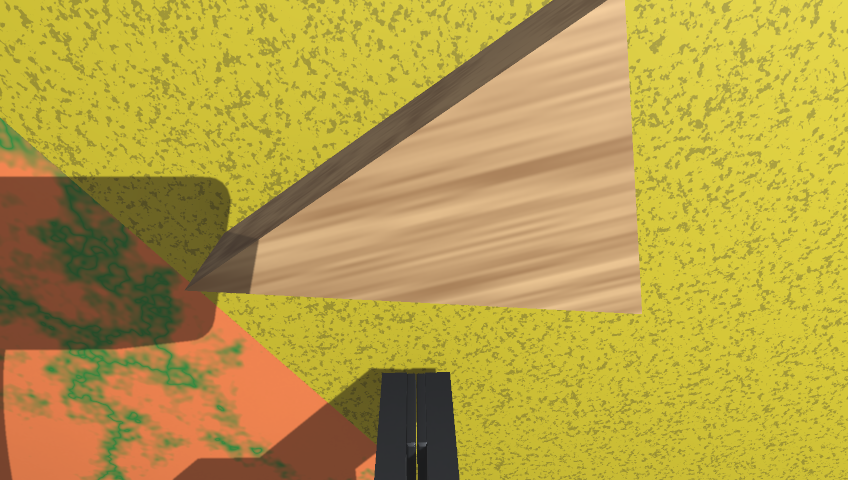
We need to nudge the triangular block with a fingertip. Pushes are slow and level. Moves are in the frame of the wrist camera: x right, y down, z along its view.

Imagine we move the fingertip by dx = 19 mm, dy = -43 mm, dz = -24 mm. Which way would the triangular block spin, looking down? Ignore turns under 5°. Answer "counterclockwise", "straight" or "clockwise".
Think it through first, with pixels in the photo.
The push goes from (416, 393) to (518, 197).
In the photo, it goes mostly up.
The center of mass is at (467, 193). Projected to the push's height, it's at (464, 181).
The push's line passes right of the center of mass.
Pushing up, right of the center of mass, turns it counterclockwise.
Answer: counterclockwise
